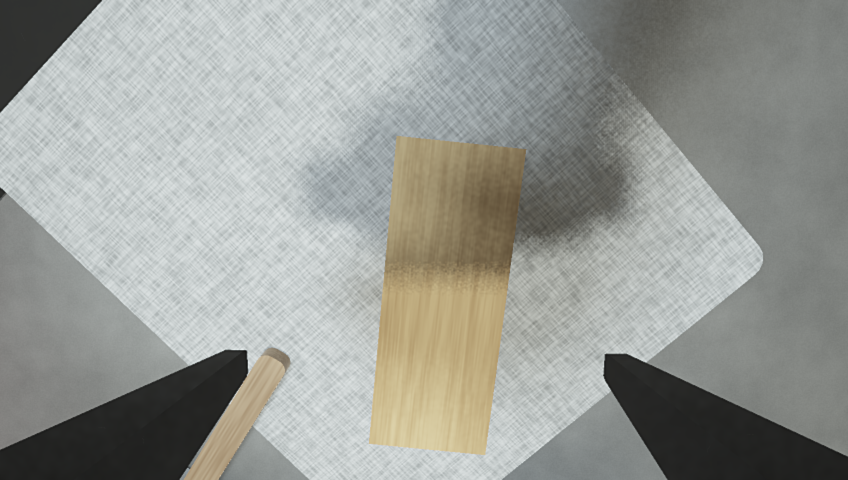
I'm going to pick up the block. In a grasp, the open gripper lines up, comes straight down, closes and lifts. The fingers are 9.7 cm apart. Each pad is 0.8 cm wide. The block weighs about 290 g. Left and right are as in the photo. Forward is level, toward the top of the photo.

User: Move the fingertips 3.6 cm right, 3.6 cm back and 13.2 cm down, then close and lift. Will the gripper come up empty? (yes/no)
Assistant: yes

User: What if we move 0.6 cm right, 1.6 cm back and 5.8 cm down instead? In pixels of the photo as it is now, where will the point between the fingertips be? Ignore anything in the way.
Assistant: [440, 341]

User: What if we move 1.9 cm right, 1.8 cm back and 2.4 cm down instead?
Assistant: [483, 384]

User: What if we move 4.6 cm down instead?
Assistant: [427, 310]

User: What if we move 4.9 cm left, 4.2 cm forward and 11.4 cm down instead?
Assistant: [325, 183]
